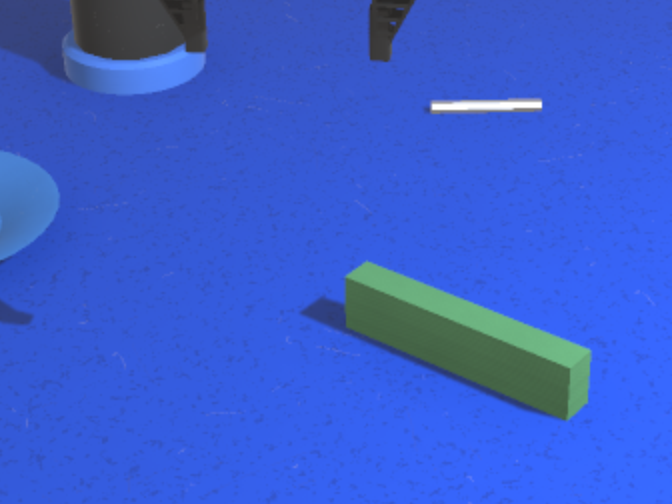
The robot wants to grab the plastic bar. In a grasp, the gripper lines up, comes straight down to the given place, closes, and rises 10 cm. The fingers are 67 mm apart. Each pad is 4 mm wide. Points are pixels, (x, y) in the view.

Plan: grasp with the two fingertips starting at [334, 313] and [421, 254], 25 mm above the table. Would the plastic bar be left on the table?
No.
